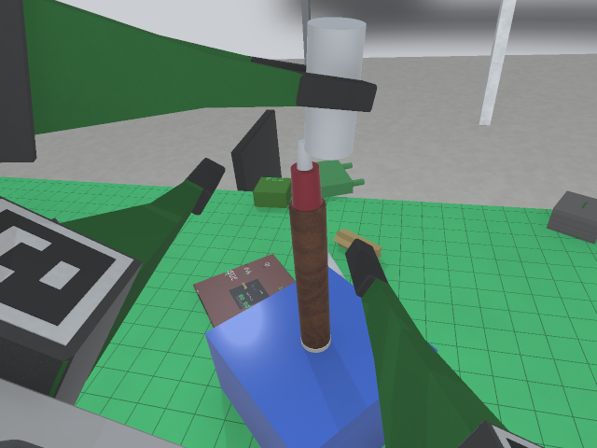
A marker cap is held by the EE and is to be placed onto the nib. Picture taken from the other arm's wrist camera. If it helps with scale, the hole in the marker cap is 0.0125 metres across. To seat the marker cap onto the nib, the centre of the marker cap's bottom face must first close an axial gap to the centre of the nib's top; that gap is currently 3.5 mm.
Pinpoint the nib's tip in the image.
[303, 141]

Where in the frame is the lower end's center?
[328, 149]

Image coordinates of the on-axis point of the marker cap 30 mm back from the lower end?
[334, 51]

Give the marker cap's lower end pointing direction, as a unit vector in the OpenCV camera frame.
[-0.02, 0.79, 0.61]

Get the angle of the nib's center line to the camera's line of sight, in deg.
67.0°

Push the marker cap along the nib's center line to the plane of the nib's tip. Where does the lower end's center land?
[328, 158]

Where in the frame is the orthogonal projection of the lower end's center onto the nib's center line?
[302, 132]

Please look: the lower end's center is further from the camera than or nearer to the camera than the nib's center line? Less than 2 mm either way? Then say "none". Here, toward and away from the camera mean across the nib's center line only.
Nearer

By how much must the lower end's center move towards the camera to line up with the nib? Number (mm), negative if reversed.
-15.8

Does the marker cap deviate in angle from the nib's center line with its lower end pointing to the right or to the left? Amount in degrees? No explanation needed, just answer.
Left, 4.8°

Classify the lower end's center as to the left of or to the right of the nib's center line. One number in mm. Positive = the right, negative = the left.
8.5

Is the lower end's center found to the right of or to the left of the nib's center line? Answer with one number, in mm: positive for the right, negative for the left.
8.5

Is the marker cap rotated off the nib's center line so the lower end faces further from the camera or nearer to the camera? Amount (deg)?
Further, 2.8°
